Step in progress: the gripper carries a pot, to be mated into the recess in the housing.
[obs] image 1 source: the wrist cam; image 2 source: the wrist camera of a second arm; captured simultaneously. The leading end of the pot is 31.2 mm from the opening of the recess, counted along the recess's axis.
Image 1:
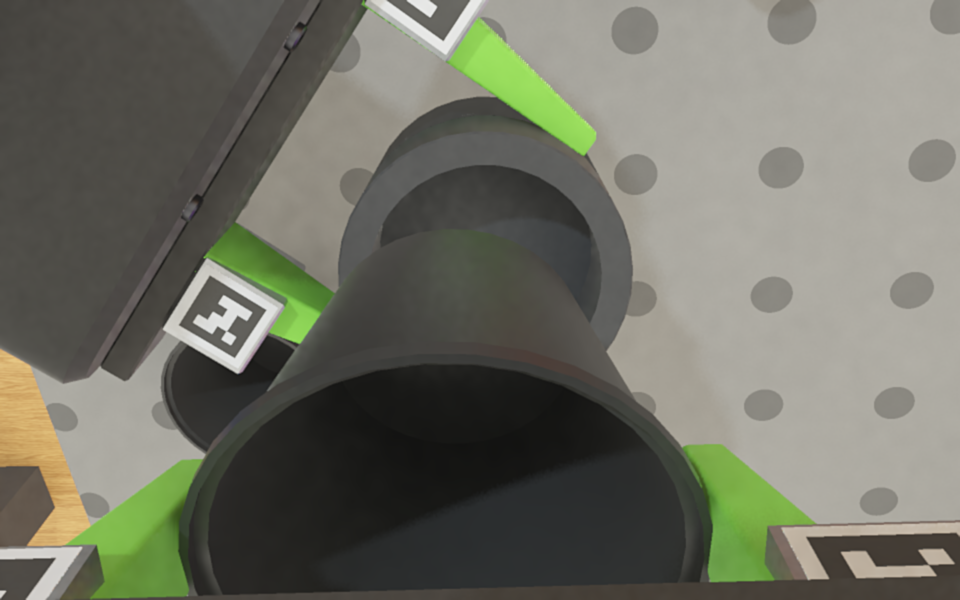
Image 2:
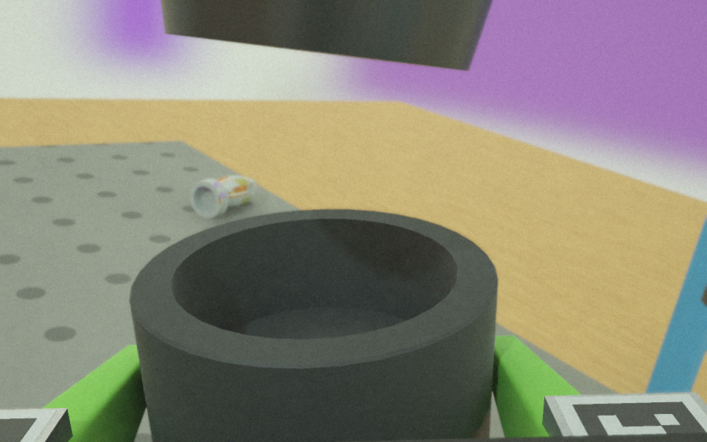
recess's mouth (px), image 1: (485, 280)
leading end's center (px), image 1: (454, 344)
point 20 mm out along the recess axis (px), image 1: (485, 320)
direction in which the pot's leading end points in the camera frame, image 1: [-0.01, -0.51, 0.86]
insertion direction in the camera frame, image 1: [0.00, -0.35, 0.94]
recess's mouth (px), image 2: (316, 267)
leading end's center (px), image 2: (319, 52)
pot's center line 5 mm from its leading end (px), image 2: (323, 11)
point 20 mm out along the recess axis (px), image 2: (309, 133)
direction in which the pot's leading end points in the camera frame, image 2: [-0.12, 0.96, 0.24]
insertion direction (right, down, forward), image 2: [0.02, 0.93, 0.36]
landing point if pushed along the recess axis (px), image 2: (329, 278)
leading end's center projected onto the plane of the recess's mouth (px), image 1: (460, 277)
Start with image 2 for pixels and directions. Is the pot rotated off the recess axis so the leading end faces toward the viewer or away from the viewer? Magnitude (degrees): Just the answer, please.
toward, 6°
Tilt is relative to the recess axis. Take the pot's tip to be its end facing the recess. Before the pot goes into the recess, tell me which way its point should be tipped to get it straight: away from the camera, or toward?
Away
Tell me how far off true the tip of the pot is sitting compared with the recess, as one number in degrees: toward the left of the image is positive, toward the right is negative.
9°
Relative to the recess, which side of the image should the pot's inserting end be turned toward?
Right
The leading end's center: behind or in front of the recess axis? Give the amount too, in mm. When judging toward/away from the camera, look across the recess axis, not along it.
in front, 4.0 mm
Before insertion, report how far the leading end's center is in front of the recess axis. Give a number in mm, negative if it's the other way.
4.0
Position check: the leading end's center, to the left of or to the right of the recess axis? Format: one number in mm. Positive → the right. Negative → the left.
1.8
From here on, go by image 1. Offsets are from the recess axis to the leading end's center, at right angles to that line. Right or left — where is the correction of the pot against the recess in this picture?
Right
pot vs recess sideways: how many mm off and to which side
4.4 mm, left
